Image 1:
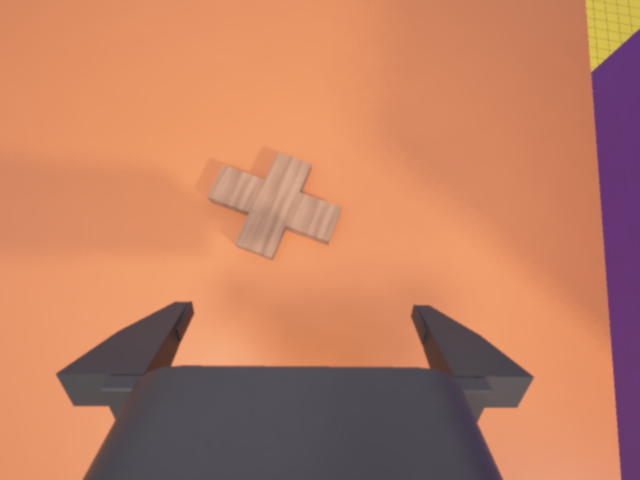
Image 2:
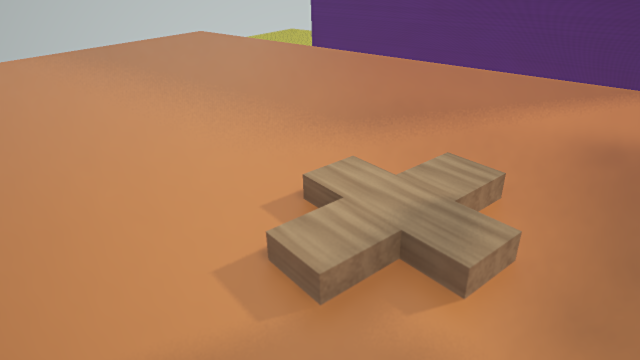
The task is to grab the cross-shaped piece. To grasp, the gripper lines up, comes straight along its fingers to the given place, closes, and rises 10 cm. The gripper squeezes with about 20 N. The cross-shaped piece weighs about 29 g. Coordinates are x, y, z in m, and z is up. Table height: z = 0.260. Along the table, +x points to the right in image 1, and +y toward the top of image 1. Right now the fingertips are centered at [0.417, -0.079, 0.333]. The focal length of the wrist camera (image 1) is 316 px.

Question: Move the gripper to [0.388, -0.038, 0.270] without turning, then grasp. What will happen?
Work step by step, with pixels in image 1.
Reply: Open fingertips: [187, 254] and [338, 258]
Their height above the table: 0.010 m
Way in: clear.
The fingers overlap it by 0.002 m from their tips.
They meet a corner or a slope.
That's too steep for friction to hold.
Answer: It slips out as the fingers close.

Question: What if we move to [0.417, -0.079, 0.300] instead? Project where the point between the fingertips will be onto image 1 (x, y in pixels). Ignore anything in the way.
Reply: [304, 312]

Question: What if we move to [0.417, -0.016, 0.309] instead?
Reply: [305, 207]
